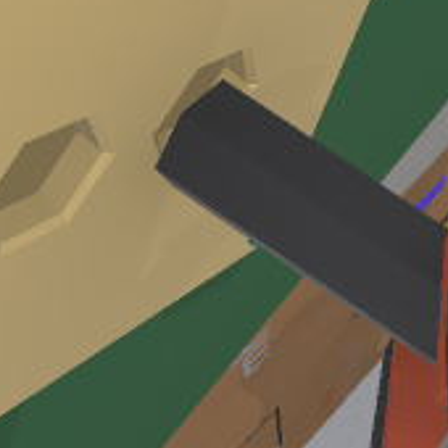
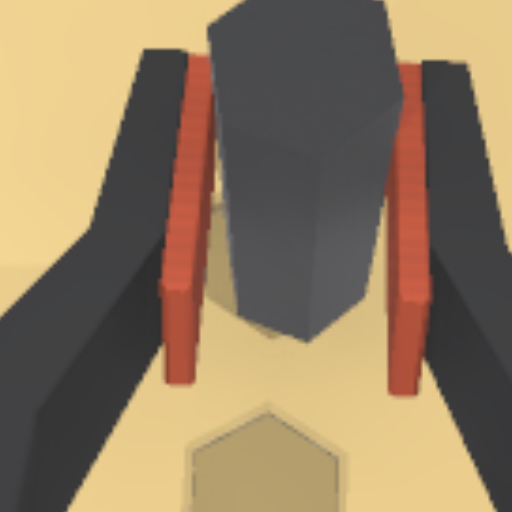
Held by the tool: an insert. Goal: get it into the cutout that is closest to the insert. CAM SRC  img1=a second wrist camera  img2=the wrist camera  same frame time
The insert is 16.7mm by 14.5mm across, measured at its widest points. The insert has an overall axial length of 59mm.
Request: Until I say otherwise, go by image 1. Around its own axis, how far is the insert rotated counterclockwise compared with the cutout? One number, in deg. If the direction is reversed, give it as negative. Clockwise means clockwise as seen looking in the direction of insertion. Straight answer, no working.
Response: 11
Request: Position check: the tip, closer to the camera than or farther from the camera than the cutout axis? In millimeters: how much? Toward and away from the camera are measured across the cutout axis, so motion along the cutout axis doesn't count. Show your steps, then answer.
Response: Tip at [196, 132], cutout at [208, 109]
Gap along the axis ≈ 1.0 mm
Pushed straight in, it lands at [190, 128]
Its miss has a component of 0.9 px closer to the camera
Scale that way ≈ 3.18 px/mm
Offset = 0.9 / 3.18 = 0.3 mm
Answer: Closer, 0.3 mm
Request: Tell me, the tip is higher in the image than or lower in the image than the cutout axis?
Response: Lower
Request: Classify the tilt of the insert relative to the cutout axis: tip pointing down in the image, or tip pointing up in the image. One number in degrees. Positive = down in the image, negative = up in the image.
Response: 5
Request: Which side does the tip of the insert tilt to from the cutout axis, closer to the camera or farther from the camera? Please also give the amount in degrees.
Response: Closer, 4°
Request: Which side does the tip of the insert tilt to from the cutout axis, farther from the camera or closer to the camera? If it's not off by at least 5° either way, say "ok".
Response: ok
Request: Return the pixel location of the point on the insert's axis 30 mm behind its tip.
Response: [382, 259]
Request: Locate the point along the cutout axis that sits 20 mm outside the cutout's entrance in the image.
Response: [321, 200]
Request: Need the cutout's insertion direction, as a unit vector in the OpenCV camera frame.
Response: [-0.77, -0.61, 0.20]
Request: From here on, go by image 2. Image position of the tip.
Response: [295, 270]
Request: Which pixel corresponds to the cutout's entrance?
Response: [276, 249]
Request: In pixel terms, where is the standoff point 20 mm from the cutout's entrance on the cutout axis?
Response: [279, 211]
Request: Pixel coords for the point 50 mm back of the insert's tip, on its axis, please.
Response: [302, 105]
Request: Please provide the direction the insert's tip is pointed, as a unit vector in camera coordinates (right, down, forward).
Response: [0.02, 0.44, 0.90]
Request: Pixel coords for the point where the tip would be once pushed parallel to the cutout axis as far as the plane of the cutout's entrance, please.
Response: [295, 272]
